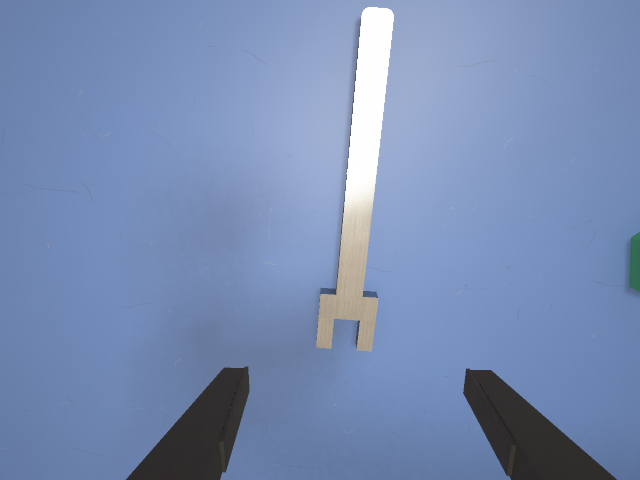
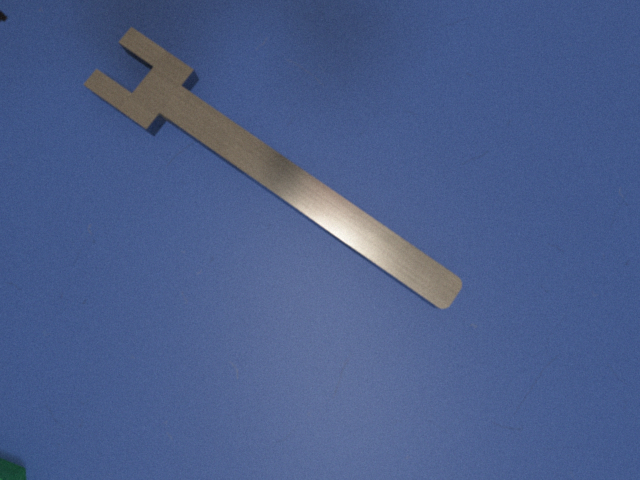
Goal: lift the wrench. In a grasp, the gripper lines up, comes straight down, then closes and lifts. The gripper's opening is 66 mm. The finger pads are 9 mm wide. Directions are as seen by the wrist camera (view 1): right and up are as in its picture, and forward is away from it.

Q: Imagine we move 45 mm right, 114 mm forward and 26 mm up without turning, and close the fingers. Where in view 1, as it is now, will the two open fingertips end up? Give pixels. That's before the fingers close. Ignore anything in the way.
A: (358, 266) and (468, 267)

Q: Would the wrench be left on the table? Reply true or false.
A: true
